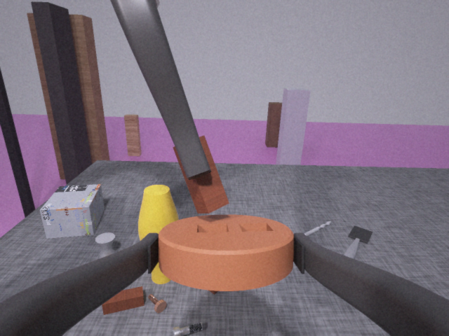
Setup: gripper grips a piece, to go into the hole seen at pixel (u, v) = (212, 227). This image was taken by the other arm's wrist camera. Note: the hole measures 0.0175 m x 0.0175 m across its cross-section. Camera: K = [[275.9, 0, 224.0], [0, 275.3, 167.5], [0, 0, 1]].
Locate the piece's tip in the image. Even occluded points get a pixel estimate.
(213, 208)

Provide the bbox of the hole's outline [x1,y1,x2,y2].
[196, 223, 229, 232]

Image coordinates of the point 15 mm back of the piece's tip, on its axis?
(204, 186)

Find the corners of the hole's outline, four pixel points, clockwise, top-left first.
(197, 224), (226, 223), (229, 231), (196, 232)

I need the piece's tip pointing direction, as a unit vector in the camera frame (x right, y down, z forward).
[0.34, 0.94, 0.07]

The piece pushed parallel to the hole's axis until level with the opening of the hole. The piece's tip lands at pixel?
(213, 221)

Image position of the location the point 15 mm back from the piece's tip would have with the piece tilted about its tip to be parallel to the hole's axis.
(213, 184)

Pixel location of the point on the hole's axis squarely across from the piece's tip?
(212, 213)

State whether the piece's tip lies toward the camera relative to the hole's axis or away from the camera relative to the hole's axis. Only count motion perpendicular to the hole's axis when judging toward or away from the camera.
Away

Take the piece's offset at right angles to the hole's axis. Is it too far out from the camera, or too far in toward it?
Too far out from the camera, 15 mm.

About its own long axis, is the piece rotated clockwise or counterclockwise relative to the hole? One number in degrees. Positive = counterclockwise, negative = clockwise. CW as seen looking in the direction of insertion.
29

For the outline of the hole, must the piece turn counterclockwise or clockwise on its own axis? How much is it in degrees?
Clockwise, 29 degrees

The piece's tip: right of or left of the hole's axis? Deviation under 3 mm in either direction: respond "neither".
neither

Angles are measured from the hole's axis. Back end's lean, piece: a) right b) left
b

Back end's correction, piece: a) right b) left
a

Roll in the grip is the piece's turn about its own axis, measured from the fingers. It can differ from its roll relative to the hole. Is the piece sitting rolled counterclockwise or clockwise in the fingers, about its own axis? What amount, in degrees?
Counterclockwise, 29 degrees

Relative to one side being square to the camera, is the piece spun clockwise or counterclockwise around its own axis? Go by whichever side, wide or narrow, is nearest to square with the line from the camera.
Counterclockwise
